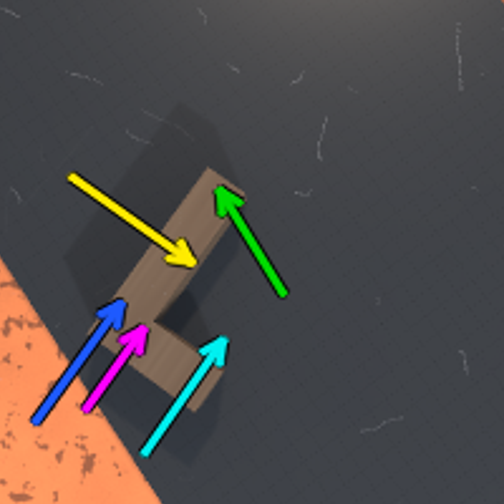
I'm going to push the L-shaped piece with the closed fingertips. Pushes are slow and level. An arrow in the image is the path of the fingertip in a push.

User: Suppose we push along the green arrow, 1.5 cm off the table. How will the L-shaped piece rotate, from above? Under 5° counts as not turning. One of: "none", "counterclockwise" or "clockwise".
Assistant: counterclockwise
